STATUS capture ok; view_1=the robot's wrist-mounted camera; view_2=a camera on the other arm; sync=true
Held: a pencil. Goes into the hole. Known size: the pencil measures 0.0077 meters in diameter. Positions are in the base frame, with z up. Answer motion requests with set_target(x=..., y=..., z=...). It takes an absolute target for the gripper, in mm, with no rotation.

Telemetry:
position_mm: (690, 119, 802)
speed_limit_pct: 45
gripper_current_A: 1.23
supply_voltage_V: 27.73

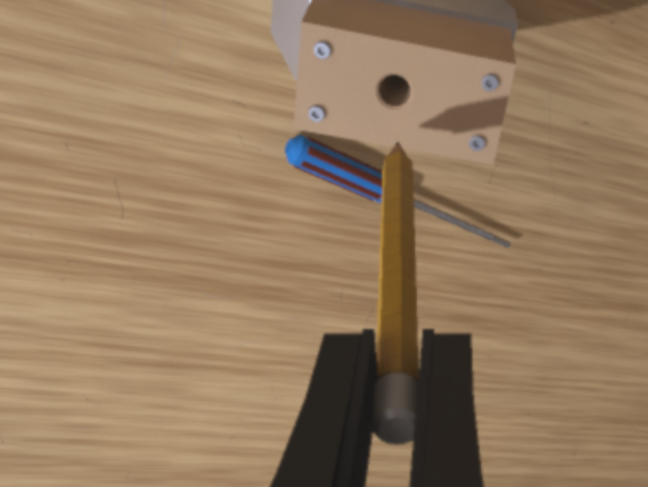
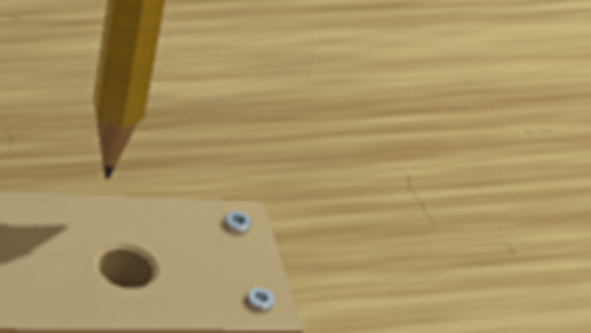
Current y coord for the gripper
119
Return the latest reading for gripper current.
1.23 A
